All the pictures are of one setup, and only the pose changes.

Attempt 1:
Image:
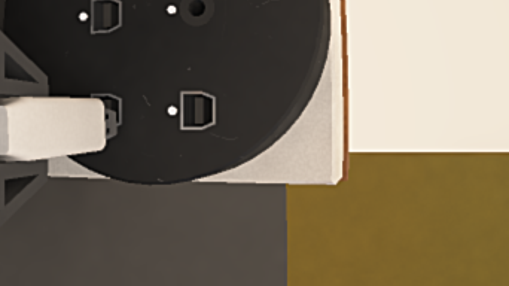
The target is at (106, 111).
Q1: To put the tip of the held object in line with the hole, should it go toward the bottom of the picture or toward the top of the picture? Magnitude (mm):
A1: 3 mm up
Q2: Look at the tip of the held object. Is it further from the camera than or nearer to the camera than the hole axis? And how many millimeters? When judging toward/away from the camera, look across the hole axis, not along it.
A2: 1 mm nearer
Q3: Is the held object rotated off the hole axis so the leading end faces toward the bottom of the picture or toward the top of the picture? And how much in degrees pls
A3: 2 degrees up
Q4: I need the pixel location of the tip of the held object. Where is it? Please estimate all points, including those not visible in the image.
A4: (104, 123)

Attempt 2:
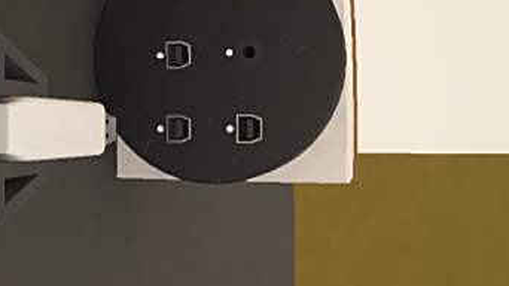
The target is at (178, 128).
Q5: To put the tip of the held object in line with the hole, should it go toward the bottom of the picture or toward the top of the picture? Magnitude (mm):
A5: 0 mm
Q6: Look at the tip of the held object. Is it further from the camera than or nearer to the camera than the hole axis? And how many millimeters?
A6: 0 mm
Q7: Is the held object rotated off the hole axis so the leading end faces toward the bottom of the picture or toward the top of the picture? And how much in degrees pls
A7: 0 degrees
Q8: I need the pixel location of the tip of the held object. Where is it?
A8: (103, 128)

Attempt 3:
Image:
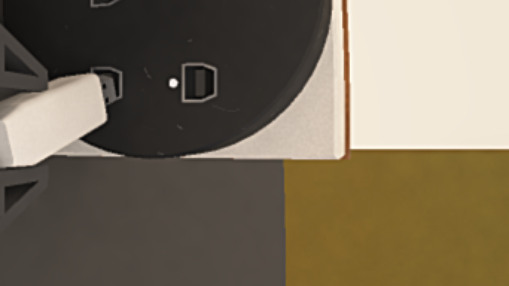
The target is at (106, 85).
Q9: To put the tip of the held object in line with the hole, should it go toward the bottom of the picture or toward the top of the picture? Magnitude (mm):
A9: 1 mm up
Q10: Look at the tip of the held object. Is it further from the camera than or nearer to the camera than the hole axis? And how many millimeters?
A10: 0 mm
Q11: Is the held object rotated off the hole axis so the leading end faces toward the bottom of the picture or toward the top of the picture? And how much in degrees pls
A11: 15 degrees up
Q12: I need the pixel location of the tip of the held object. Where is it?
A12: (102, 90)

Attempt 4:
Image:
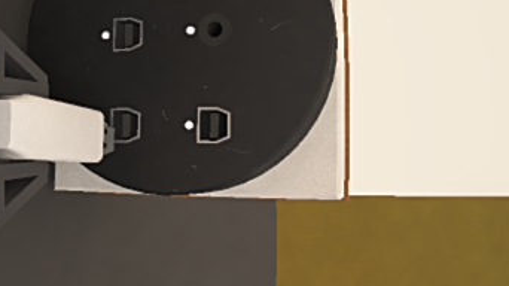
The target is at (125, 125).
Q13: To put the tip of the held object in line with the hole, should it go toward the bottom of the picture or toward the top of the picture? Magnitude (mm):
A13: 5 mm up
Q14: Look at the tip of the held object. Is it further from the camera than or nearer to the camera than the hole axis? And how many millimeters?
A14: 1 mm further
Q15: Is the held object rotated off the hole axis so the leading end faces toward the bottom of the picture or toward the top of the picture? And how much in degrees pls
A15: 0 degrees
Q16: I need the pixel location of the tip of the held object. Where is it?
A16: (101, 139)

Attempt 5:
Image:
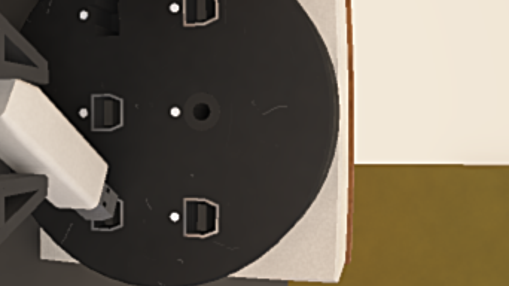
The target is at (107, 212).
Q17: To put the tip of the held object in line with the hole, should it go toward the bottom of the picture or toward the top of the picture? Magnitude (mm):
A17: 2 mm down
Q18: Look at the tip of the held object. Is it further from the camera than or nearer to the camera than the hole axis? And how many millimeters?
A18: 1 mm nearer
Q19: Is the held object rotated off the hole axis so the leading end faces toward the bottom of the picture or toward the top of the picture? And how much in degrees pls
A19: 30 degrees down
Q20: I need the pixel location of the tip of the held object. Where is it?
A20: (103, 206)

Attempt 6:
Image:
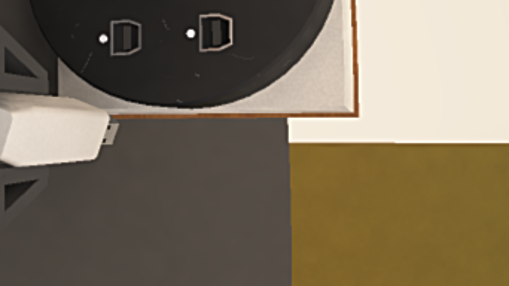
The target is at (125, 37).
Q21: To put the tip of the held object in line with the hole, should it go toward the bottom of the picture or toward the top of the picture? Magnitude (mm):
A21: 25 mm up
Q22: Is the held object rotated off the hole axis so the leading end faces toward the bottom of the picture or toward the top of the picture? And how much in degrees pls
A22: 0 degrees
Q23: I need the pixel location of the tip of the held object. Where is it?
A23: (103, 128)

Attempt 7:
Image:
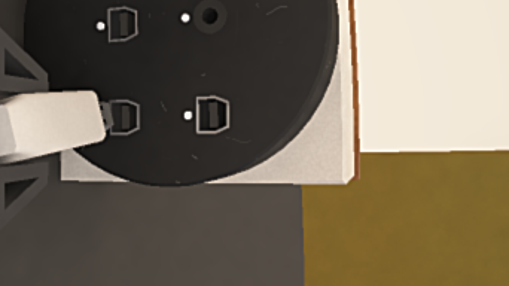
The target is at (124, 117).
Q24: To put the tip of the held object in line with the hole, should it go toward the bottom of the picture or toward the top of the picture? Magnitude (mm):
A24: 0 mm
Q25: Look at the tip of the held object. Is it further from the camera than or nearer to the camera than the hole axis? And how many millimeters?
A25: 2 mm further
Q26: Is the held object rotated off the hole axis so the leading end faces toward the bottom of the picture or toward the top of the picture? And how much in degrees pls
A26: 4 degrees up
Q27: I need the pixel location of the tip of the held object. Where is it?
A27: (98, 116)

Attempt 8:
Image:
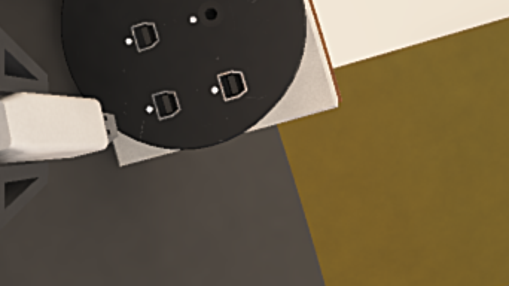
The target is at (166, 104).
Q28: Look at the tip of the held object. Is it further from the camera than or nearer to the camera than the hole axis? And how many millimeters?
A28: 2 mm nearer
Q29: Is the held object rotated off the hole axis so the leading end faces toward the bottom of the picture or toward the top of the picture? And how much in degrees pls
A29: 9 degrees down
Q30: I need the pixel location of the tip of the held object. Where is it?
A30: (103, 128)
